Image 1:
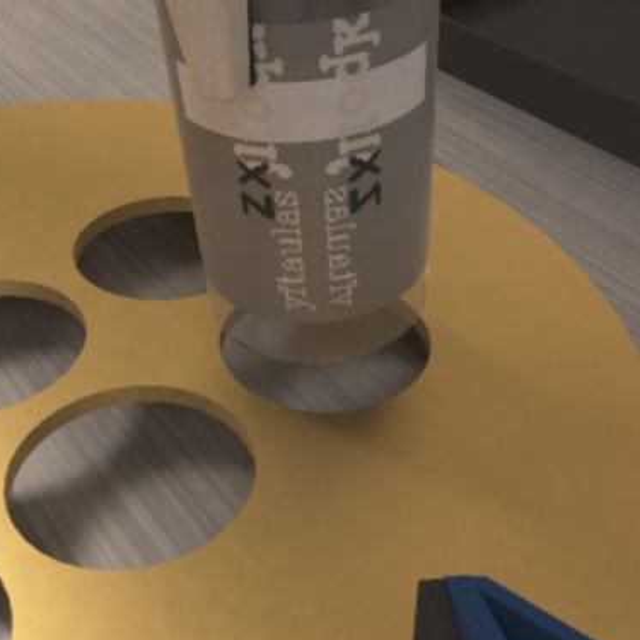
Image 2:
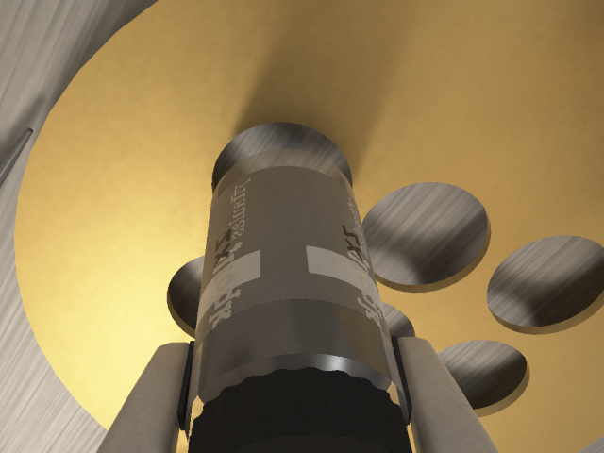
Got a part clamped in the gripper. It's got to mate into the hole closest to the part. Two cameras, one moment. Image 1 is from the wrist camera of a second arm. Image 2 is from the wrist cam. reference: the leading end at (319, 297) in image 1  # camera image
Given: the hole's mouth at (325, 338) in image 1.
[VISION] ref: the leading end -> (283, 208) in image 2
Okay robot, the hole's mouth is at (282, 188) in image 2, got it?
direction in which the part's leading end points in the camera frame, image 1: [0.06, 0.69, 0.72]

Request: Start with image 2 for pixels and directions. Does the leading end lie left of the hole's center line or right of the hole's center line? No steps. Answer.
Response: right

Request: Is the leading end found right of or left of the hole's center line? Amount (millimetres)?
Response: 0.7 mm right
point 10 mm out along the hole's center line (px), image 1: (326, 296)
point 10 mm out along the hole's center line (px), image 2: (281, 205)

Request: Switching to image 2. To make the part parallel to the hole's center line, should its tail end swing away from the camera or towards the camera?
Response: towards

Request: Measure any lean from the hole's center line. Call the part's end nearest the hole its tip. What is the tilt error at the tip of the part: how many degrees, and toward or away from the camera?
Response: 3° toward the camera
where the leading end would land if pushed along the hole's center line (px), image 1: (318, 339)
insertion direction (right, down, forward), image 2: [0.00, -0.53, 0.84]
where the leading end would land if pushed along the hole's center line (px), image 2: (284, 191)

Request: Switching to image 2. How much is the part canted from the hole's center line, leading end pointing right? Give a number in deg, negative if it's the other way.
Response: -4

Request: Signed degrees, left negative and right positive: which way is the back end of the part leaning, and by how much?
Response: +4°
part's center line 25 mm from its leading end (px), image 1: (310, 178)

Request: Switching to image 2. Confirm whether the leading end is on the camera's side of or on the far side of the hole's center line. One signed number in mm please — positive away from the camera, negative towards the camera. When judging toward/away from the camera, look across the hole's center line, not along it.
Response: +1.1

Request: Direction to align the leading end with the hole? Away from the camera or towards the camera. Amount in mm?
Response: 1.1 mm towards

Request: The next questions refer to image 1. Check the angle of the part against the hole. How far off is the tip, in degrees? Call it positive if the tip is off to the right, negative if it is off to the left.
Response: +4°

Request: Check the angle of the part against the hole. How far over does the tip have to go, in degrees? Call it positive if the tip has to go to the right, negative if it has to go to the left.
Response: -4°
